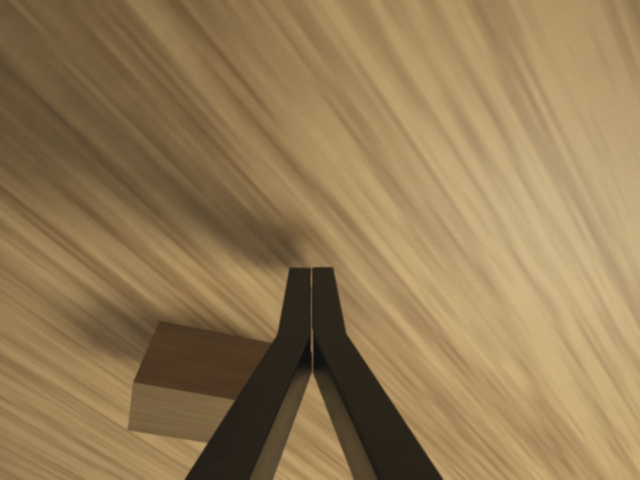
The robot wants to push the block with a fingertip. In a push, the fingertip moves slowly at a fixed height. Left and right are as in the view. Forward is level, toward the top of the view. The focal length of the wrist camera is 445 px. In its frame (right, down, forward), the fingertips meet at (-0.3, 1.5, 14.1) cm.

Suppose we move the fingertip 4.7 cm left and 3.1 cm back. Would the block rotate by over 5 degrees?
Yes.
